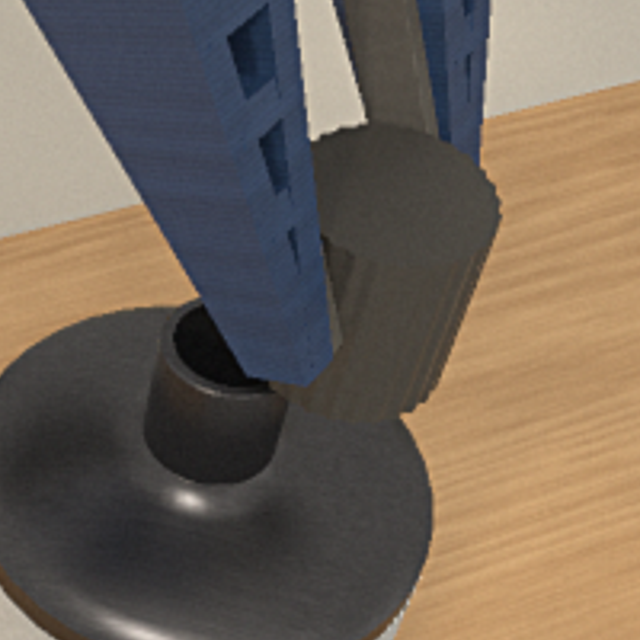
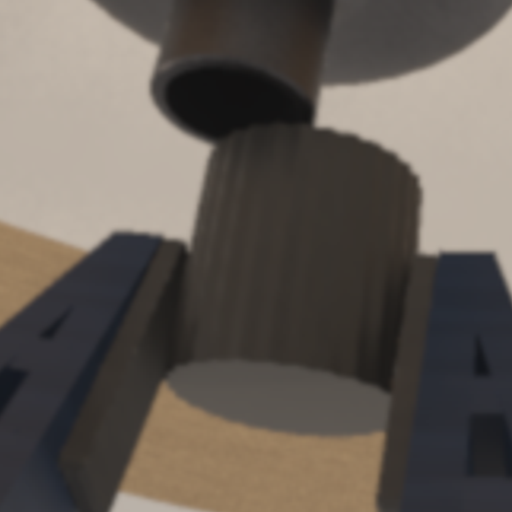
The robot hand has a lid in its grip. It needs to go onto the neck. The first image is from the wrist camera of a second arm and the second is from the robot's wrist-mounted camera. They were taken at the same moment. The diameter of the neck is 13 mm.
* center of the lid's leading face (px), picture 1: (344, 349)
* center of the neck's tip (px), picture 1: (231, 343)
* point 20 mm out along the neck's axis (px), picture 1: (272, 177)
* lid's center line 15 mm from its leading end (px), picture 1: (383, 227)
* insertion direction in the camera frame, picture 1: [-0.05, 0.65, 0.76]
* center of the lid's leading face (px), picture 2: (314, 182)
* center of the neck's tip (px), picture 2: (231, 108)
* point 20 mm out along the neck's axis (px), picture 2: (183, 354)
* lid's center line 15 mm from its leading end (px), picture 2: (291, 354)
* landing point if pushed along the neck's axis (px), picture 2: (315, 170)
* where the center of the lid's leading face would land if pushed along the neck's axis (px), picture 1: (341, 358)

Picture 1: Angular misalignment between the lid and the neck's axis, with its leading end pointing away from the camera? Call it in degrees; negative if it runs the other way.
0

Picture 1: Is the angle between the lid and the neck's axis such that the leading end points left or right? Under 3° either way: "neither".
neither

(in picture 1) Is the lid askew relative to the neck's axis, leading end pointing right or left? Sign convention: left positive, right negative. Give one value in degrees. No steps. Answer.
0
